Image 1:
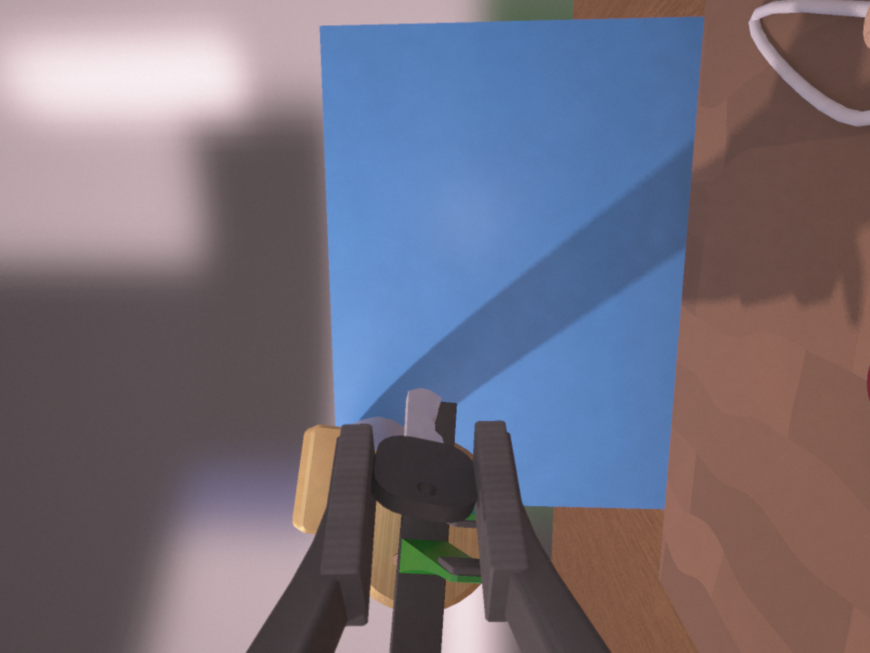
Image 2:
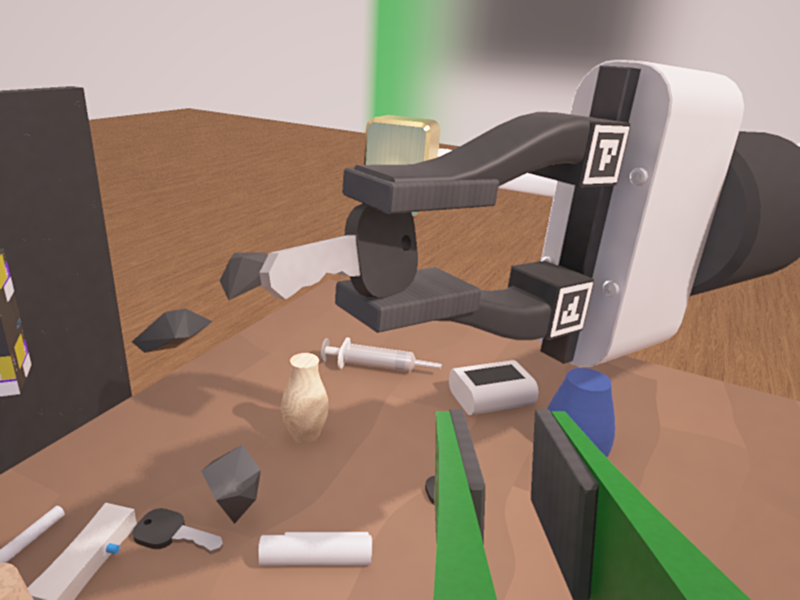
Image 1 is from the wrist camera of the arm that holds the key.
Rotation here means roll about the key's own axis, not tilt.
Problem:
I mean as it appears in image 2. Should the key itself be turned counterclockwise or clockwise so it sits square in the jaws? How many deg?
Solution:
clockwise, 15°

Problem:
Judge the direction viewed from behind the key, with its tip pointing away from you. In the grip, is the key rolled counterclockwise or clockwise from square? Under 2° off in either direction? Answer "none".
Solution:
clockwise

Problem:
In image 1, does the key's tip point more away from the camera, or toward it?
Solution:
away

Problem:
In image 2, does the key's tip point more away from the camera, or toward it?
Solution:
toward
